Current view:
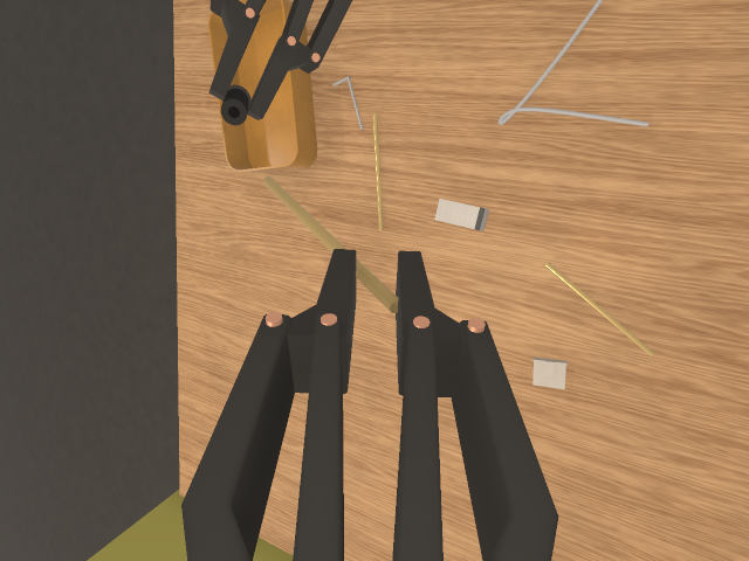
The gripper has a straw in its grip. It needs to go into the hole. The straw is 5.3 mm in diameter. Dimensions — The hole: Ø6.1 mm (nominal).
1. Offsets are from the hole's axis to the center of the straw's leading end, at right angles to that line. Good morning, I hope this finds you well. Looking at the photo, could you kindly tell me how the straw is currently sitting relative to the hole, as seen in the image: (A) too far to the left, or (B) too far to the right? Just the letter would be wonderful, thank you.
B
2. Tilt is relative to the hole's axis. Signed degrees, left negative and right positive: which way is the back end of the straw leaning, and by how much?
+17°
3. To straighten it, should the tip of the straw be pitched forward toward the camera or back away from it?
The tip should be pitched forward toward the camera.
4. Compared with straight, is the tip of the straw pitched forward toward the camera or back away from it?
The tip is pitched back away from the camera.
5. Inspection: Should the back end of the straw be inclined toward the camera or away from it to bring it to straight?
The back end should be inclined 4° away from the camera.
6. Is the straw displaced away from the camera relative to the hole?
Yes
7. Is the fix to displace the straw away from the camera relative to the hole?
No
